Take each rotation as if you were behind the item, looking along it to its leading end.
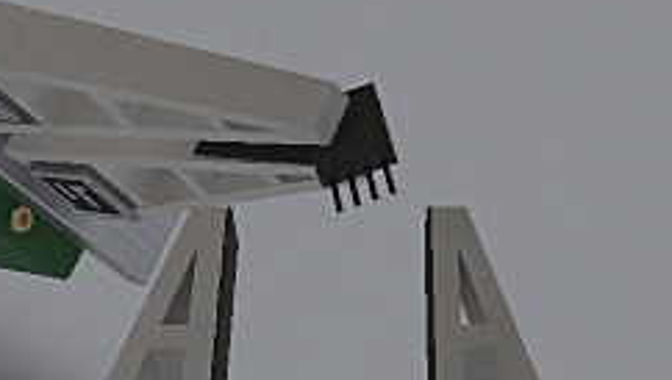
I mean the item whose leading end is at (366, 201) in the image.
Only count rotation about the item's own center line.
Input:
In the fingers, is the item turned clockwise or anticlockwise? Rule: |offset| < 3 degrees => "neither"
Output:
Anticlockwise
